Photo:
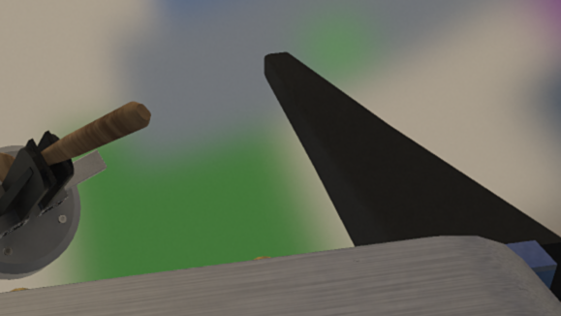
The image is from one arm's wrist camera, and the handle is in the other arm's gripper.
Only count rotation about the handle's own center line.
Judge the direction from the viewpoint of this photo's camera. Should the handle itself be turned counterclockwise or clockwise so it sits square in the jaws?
clockwise
